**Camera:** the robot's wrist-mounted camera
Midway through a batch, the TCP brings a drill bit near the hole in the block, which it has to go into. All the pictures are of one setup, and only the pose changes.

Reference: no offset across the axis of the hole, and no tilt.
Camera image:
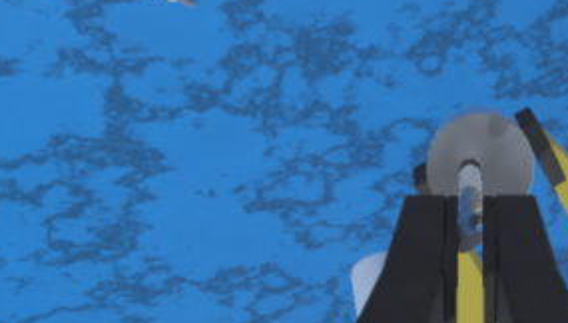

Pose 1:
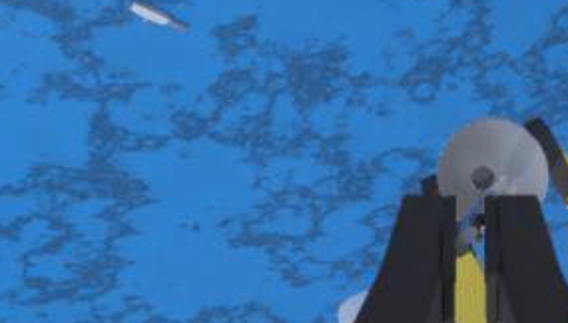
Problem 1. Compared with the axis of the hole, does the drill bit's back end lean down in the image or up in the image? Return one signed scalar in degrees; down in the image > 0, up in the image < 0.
0
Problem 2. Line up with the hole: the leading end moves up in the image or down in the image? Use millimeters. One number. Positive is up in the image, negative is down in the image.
1.6
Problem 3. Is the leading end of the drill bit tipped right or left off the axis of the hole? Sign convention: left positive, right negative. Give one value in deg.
-10
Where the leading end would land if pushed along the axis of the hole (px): (506, 183)
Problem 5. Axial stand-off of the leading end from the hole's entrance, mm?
Can't tell exactly from nearly end-on: probably 0 to 8 mm. A side view would settle it.

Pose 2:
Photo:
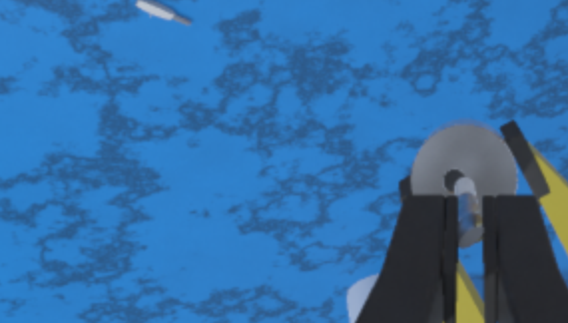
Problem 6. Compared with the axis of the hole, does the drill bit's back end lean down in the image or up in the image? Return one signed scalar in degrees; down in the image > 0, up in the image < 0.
-2
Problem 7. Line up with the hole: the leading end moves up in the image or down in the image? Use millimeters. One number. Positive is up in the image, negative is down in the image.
0.0
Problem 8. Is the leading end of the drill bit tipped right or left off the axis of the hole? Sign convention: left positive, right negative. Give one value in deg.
1
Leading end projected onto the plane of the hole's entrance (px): (465, 181)
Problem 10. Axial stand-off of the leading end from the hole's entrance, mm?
Can't tell exactly from nearly end-on: probably 0 to 16 mm. A side view would settle it.

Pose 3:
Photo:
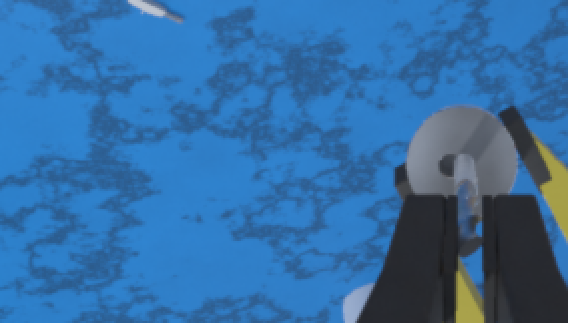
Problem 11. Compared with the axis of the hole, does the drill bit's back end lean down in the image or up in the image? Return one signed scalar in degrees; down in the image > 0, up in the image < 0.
6
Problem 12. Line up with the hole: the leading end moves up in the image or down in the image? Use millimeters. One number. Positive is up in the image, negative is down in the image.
-0.8
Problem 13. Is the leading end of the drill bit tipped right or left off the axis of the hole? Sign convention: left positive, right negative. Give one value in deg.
1
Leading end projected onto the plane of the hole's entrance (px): (464, 162)
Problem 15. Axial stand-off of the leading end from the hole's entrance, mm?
Can't tell exactly from nearly end-on: probably 0 to 5 mm. A side view would settle it.

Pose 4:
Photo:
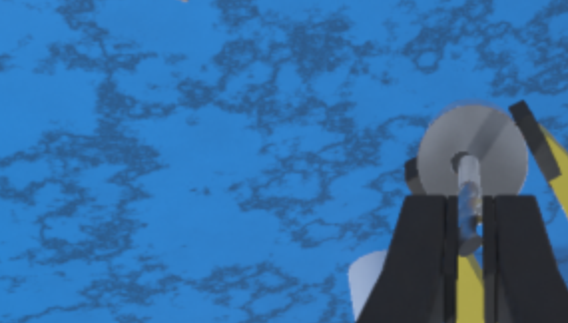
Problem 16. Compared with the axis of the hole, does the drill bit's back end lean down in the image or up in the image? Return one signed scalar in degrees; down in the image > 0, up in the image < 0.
3
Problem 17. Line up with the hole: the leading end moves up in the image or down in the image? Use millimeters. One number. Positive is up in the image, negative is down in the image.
0.0
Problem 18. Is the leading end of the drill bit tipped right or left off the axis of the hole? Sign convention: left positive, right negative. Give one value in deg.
0
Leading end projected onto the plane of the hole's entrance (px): (468, 163)
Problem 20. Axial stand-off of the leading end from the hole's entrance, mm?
Can't tell exactly from nearly end-on: probably 0 to 6 mm. A side view would settle it.

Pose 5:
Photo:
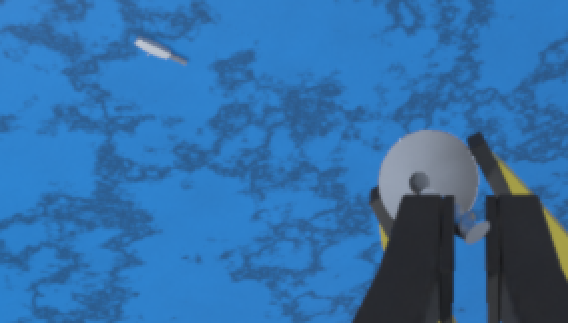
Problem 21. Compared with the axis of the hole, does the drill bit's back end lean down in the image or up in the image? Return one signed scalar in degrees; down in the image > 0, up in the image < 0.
0
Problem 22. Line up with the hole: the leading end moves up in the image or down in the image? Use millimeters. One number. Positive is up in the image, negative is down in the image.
2.6
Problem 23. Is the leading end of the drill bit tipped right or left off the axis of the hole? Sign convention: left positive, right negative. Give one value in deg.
12
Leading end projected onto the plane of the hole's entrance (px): (433, 191)
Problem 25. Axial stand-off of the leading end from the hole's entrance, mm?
Can't tell exactly from nearly end-on: probably 5 to 30 mm. A side view would settle it.

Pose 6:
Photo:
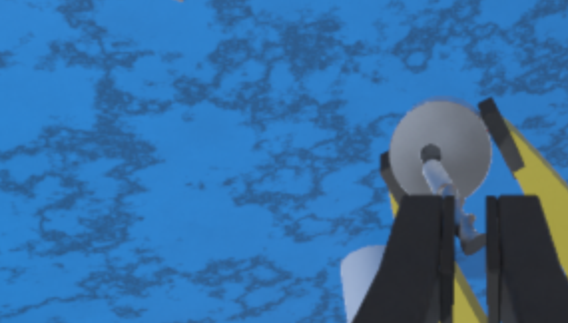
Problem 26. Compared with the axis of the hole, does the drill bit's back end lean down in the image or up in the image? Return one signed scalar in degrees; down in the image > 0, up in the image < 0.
2
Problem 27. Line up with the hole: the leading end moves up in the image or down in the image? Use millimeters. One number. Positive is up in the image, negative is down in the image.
1.0
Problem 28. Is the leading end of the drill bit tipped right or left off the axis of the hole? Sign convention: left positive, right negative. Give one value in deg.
10
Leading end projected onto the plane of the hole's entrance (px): (435, 158)
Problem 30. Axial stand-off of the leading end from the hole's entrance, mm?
Can't tell exactly from nearly end-on: probably 1 to 25 mm. A side view would settle it.

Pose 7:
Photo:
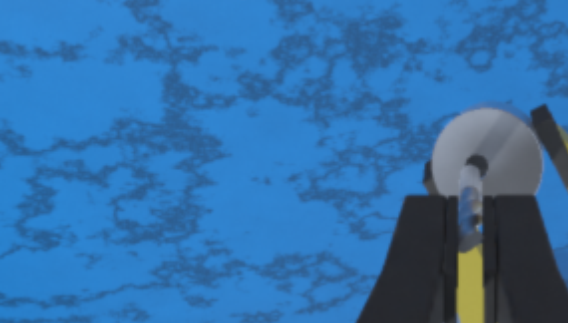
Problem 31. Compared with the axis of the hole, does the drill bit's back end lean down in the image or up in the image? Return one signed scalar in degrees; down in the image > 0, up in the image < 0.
0
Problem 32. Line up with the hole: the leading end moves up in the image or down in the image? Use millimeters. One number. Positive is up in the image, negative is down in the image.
2.1
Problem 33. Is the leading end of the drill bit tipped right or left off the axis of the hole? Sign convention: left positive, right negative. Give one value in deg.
6
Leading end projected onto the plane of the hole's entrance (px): (470, 174)
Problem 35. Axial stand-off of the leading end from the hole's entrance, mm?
Can't tell exactly from nearly end-on: probably 0 to 6 mm. A side view would settle it.
